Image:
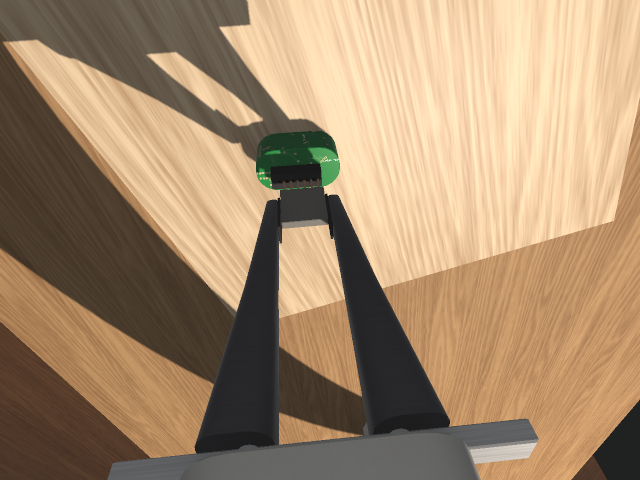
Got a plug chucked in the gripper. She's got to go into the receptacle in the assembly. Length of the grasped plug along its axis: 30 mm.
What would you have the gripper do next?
Swing the plug's rear end 10 degrees toward the camera, pivoting on its tip. Move the plug 2.2 mm left. Then guide it straight in.
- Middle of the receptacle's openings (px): (296, 180)
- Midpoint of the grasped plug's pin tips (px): (301, 181)
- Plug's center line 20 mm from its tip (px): (303, 208)
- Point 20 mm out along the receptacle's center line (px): (298, 203)
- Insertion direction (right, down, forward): [-0.09, -0.65, 0.75]
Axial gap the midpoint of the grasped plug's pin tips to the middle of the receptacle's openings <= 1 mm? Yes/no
Yes
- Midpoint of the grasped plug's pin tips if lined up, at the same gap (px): (296, 181)
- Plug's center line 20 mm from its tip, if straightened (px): (303, 203)
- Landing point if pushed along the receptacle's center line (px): (301, 180)
